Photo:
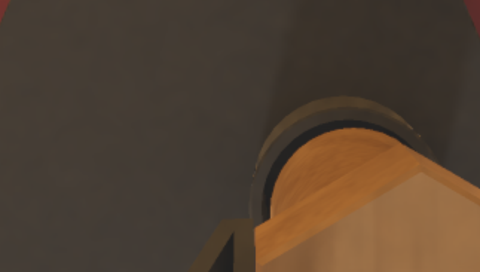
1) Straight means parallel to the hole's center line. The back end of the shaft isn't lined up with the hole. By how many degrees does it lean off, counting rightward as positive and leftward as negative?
+2.9°
